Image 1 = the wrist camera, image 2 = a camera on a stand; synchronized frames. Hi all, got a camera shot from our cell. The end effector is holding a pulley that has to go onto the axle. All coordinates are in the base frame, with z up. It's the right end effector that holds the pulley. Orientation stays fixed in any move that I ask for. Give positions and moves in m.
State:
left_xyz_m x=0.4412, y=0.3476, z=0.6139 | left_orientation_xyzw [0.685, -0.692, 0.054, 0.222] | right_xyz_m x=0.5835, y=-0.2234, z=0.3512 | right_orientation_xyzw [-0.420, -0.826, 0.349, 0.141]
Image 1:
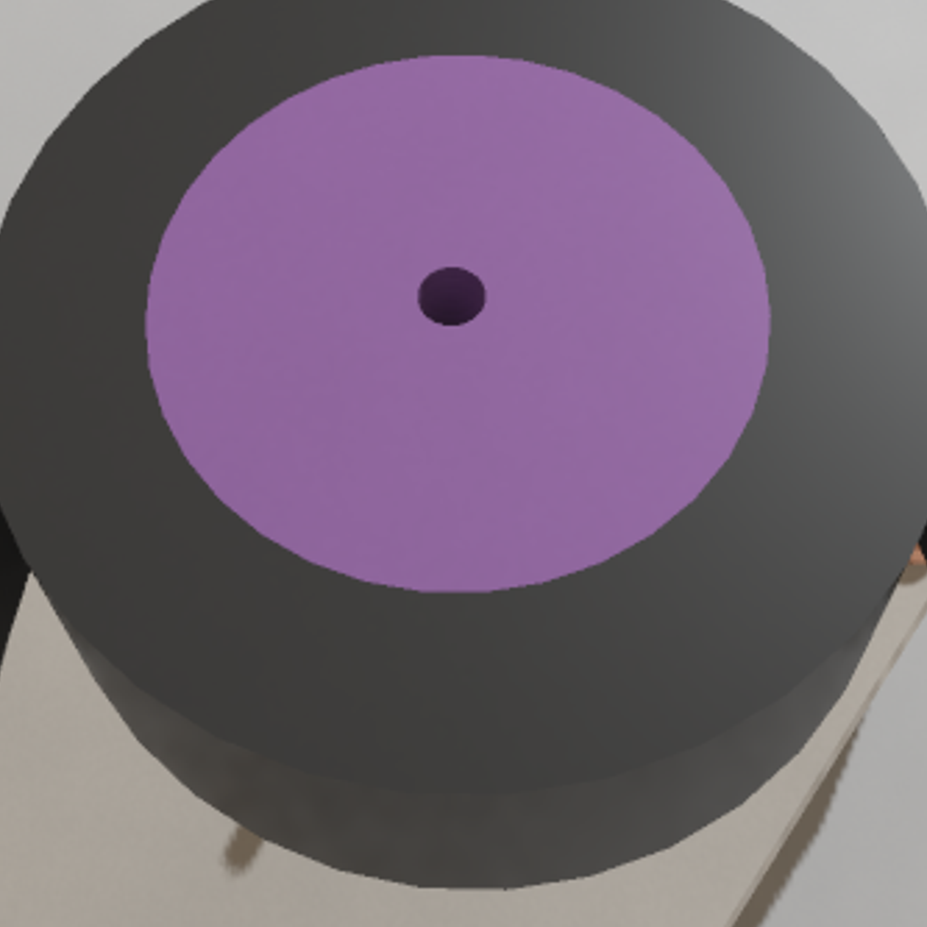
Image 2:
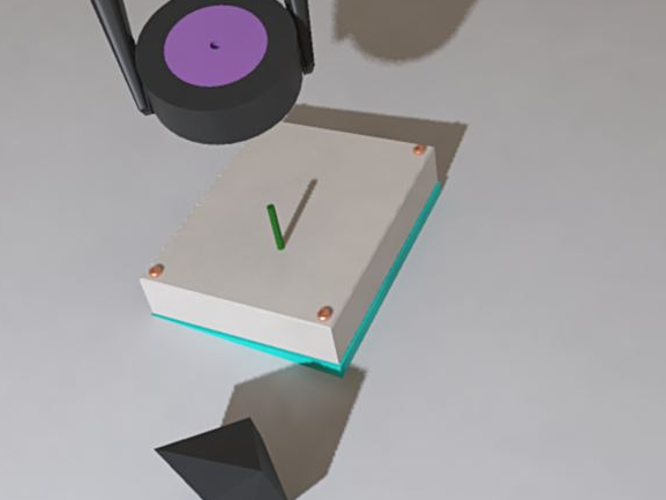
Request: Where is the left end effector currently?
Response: x=0.4412, y=0.3476, z=0.6139
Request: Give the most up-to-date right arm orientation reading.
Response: [-0.420, -0.826, 0.349, 0.141]
